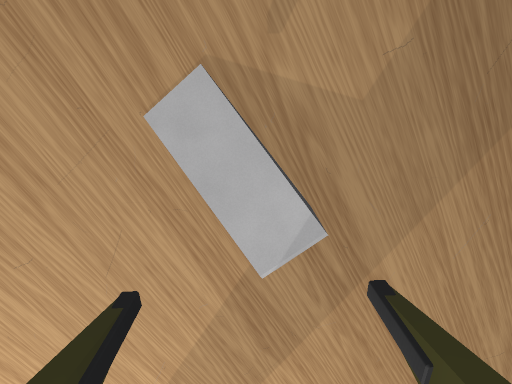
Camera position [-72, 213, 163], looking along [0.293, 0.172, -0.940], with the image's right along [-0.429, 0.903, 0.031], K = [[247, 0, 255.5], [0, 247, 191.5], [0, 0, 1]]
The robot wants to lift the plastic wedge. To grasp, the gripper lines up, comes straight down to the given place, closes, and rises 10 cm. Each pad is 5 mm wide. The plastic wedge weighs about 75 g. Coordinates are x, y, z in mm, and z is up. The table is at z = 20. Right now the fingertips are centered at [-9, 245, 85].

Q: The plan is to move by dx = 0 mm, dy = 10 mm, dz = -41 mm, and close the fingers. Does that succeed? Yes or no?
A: No

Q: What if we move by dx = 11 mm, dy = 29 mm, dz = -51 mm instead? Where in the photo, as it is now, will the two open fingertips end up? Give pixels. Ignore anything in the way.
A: [215, 265] and [358, 258]

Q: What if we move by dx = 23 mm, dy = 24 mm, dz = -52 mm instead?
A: [201, 276] and [341, 269]

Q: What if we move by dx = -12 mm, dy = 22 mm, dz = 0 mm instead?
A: [206, 293] and [431, 283]

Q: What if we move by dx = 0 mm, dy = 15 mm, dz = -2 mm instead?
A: [179, 306] and [395, 296]

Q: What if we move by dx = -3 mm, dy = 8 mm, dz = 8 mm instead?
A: [156, 317] and [399, 306]

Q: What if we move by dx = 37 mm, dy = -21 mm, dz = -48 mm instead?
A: [121, 273] and [269, 267]

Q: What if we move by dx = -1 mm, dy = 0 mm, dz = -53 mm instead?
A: [178, 230] and [327, 223]

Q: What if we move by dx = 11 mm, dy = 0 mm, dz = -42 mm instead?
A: [165, 257] and [323, 250]
